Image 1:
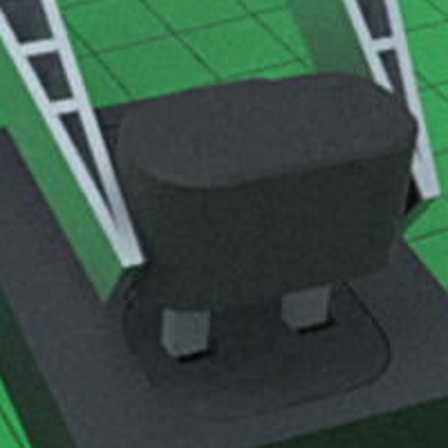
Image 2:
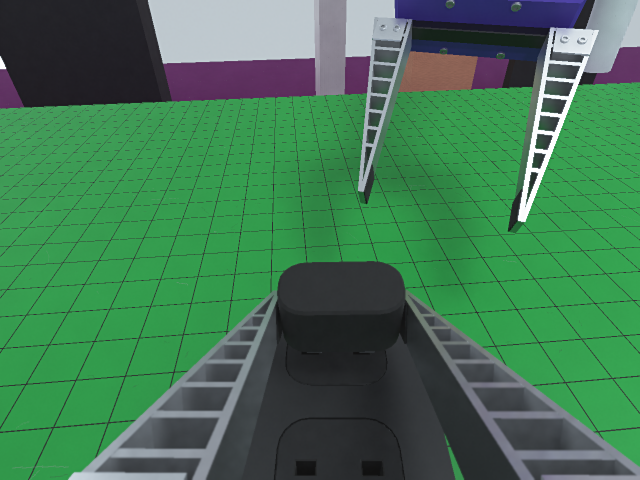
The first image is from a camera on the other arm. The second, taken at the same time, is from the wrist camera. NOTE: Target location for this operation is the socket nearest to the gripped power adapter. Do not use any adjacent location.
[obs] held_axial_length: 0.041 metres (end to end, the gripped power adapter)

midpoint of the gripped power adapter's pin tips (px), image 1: (243, 334)
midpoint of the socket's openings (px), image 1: (255, 334)
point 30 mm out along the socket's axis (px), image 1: (278, 194)
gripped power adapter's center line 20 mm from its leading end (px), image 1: (255, 236)
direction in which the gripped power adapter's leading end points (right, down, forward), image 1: [0.00, 0.76, 0.65]
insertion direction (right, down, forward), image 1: [-0.01, 0.70, 0.71]
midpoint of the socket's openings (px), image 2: (335, 349)
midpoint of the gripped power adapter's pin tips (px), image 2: (340, 349)
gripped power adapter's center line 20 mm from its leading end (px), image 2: (340, 320)
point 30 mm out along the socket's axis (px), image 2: (336, 299)
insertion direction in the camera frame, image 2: [0.02, 0.80, 0.60]
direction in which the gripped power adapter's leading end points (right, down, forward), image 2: [0.03, 0.75, 0.67]
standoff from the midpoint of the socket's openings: 0.5 mm
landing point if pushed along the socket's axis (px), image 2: (340, 349)
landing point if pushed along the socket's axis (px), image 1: (243, 336)

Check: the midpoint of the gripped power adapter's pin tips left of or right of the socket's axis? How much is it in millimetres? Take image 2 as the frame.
2.0 mm right

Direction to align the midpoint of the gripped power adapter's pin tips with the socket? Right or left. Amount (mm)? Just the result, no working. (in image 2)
2.0 mm left

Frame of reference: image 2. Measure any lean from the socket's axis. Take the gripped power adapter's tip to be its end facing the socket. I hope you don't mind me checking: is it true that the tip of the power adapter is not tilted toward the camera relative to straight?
Yes

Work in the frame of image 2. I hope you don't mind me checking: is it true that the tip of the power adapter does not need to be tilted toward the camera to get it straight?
No
